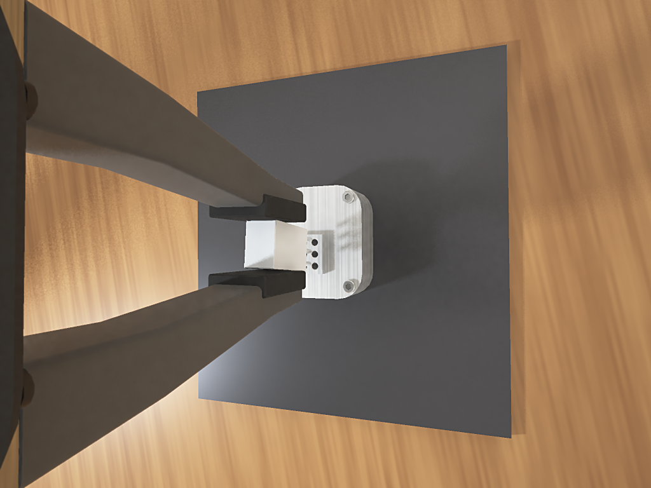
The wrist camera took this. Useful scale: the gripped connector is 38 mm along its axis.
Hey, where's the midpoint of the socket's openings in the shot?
[309, 254]

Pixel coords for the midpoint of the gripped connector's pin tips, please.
[303, 251]

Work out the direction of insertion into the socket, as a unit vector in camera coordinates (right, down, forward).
[0.34, 0.01, 0.94]

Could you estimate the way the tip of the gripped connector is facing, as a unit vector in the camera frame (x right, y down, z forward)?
[0.34, 0.08, 0.94]

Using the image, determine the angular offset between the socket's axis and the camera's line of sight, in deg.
21.8

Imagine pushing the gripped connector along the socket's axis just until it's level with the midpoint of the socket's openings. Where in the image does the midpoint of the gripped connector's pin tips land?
[310, 251]

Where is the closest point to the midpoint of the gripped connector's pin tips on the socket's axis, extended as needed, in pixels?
[302, 254]

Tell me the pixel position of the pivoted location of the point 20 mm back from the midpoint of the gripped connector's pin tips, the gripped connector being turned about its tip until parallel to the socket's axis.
[283, 251]

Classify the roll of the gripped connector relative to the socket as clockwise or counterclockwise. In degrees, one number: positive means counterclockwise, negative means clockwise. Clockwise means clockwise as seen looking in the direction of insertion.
-1.0

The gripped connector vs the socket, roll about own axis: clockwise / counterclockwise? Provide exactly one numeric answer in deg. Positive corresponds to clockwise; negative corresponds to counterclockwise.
+1.0

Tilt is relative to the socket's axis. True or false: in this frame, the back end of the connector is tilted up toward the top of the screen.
True
